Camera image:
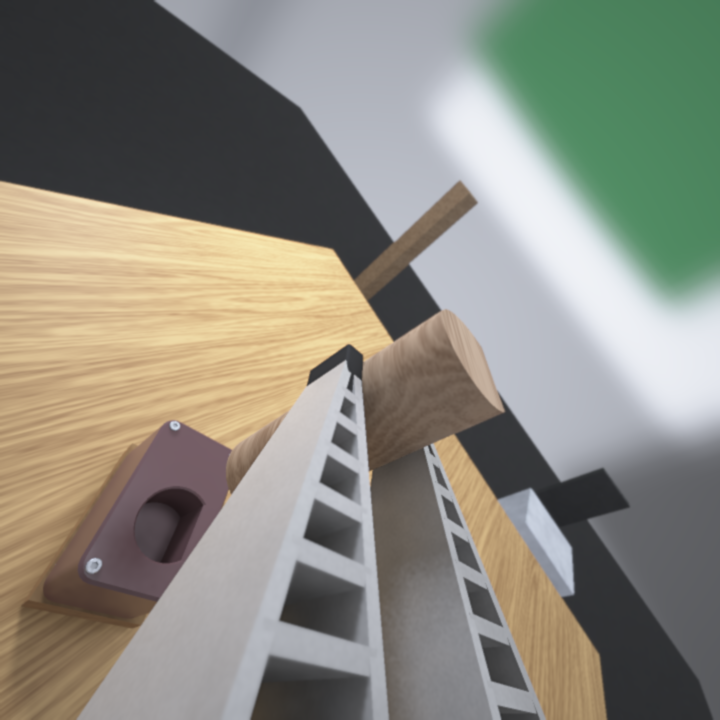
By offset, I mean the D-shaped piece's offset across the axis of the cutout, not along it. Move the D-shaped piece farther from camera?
Yes
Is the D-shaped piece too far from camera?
No
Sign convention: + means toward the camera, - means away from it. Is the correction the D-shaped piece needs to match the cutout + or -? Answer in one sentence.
The correction is -.
